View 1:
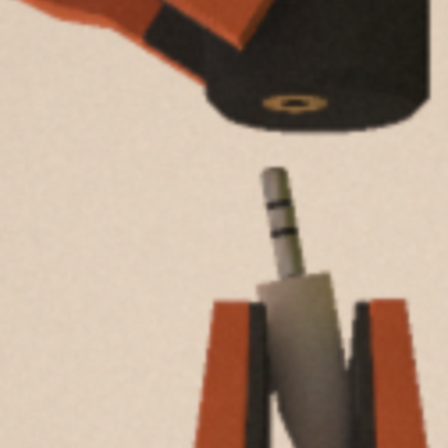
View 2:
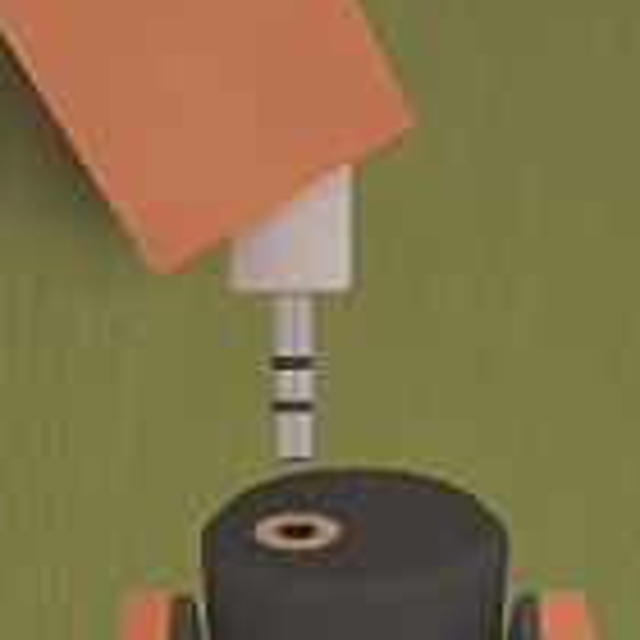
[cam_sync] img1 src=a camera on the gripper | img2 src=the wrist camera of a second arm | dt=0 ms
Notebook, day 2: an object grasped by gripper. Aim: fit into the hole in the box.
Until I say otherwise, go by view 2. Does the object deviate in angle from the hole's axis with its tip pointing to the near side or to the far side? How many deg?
Near side, 10°
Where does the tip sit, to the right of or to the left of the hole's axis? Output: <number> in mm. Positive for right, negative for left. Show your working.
Tip at (294, 459), hole at (297, 531)
Gap along the axis ≈ 8.1 mm
Pushed straight in, it lands at (296, 544)
Its miss has a component of 0.7 px left
Scale that way ≈ 10.99 px/mm
Offset = 0.7 / 10.99 = 0.1 mm
Final answer: -0.1
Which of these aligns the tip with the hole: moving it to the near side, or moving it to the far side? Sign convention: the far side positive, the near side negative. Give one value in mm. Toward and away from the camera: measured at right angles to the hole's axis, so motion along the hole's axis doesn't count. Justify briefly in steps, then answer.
View 2: tip at (294, 459), hole at (297, 531)
View 1: tip at (273, 168), hole at (295, 103)
Let g be the gap along the axis, d the offset away from view 2's camera, and s the offset to the right in view 2
s ≈ -0.1 mm
In view 2 it looks 6.1 mm out along the axis: 0.91 g + 0.42 d = 6.1
In view 1 it looks -2.8 mm across the axis (right is positive): 1.0 d + 0.08 s = -2.8
Solving: g = 8.0 mm, d = -2.8 mm
Final answer: 2.8
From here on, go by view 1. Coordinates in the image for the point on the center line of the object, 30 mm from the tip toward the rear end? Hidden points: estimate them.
(315, 403)
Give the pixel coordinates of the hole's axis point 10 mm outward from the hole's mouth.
(295, 183)
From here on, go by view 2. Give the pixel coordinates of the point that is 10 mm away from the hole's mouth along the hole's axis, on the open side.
(293, 426)
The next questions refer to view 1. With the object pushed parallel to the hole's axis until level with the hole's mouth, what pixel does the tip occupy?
(272, 103)
